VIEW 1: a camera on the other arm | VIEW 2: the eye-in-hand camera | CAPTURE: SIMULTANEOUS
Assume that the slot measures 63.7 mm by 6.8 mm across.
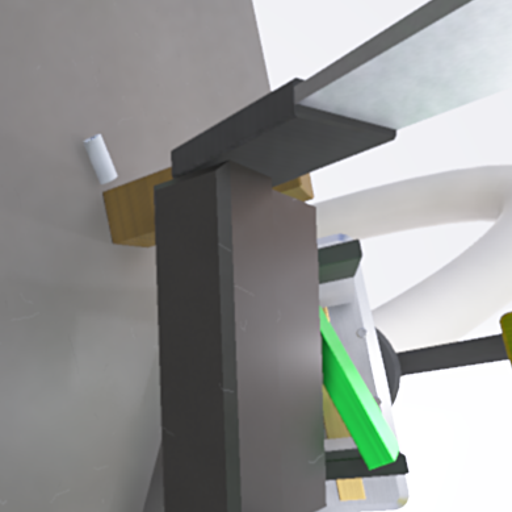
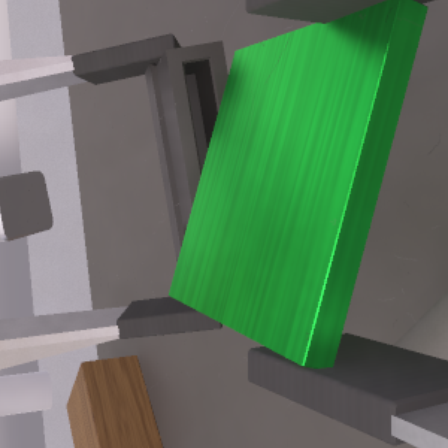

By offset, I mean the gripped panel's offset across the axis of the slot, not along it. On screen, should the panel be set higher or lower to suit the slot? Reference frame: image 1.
lower
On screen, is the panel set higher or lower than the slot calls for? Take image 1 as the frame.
higher
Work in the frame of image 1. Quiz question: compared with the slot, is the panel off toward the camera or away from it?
Toward it
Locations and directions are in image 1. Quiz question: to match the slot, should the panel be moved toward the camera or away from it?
Away from it
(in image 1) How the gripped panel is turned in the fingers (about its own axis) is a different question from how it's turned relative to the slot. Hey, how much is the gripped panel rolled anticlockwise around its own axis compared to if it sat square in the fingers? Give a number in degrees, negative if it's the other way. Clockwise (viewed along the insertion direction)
-16
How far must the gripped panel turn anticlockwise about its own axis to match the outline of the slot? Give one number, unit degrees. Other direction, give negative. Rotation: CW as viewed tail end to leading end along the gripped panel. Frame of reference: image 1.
26
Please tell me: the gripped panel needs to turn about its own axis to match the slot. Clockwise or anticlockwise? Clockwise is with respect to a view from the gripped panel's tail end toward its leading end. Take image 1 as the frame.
Anticlockwise
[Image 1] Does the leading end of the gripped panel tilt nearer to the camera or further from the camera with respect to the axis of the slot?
Nearer
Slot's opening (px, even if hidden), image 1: [290, 357]
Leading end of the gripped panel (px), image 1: [318, 349]
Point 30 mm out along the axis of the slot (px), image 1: [338, 355]
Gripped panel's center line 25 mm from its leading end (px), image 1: [330, 357]
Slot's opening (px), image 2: [216, 180]
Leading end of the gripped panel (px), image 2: [212, 175]
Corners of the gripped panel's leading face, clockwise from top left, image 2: [234, 51], [254, 58], [189, 300], [168, 295]
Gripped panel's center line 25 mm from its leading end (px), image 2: [267, 178]
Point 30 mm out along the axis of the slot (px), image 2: [245, 179]
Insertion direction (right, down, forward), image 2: [-0.03, -0.02, 1.00]
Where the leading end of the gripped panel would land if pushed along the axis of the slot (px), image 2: [204, 175]
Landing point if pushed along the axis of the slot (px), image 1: [301, 350]
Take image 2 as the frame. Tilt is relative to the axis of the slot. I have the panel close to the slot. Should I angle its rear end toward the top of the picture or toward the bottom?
Top
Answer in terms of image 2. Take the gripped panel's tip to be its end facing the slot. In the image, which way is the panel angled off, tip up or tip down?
Tip up
